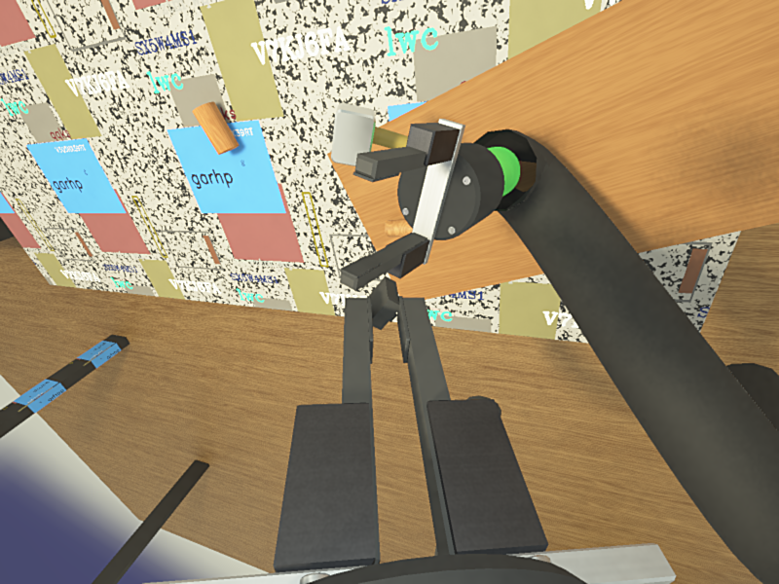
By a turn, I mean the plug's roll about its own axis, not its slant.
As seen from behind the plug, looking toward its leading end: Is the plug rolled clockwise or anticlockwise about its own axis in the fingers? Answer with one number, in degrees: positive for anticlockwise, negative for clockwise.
-32
